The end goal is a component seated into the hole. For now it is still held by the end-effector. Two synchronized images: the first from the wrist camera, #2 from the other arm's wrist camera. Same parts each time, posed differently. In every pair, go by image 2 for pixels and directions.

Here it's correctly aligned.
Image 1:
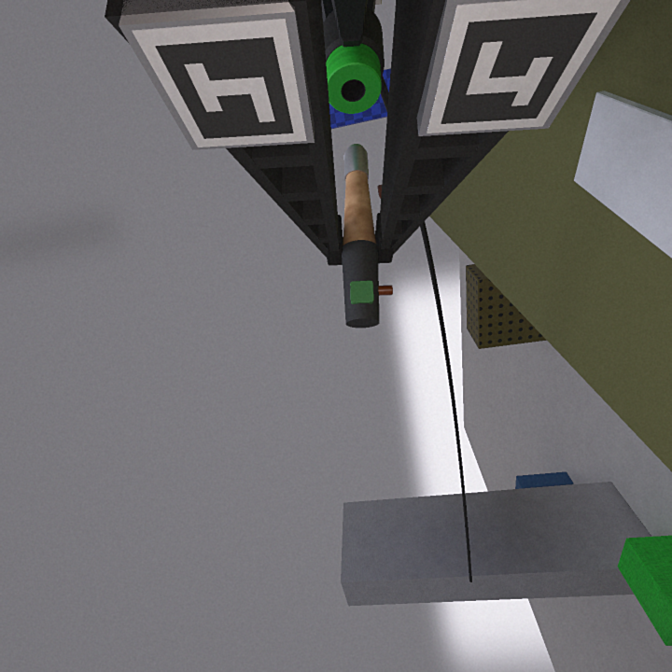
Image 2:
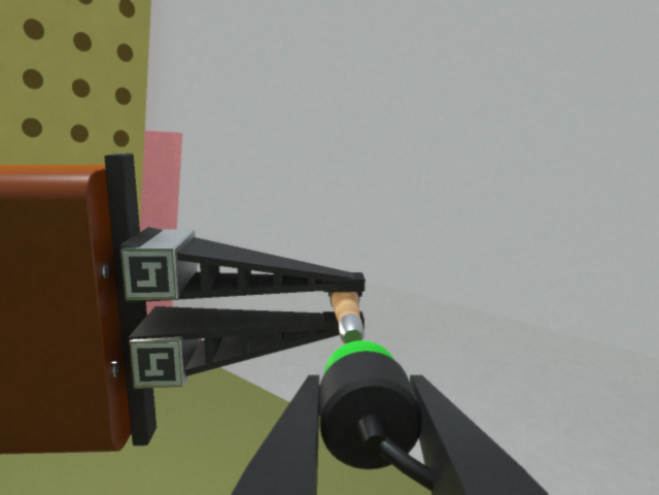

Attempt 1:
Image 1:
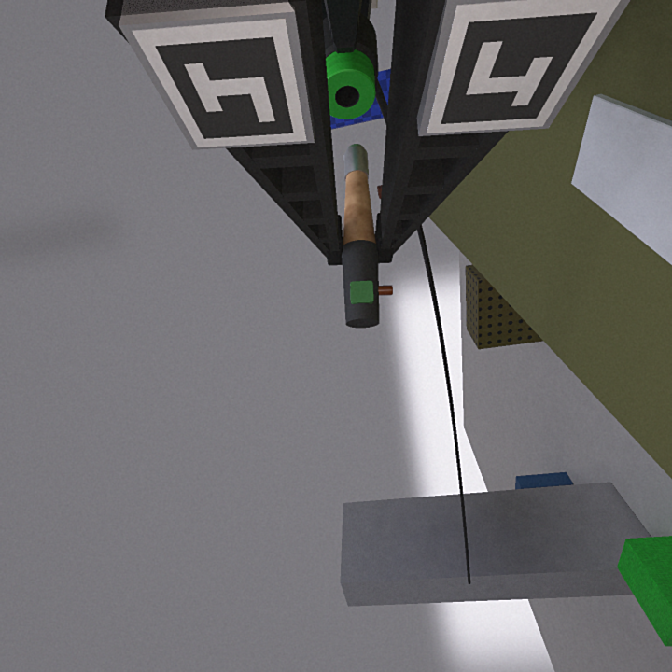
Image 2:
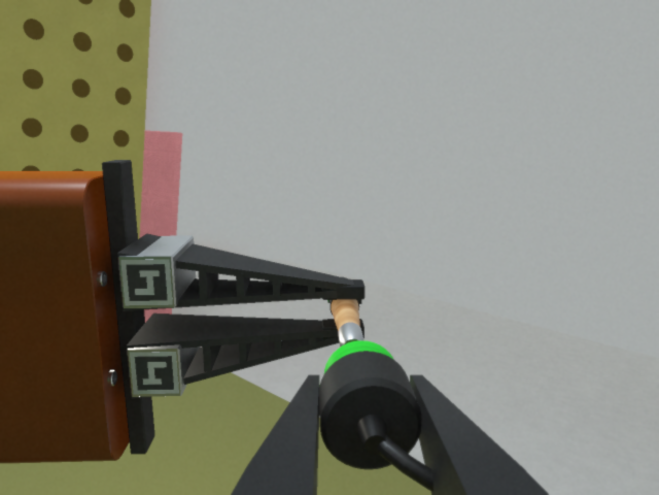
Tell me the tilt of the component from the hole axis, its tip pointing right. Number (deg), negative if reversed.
0

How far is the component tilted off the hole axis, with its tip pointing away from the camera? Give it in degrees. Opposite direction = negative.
0
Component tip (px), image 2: (352, 347)
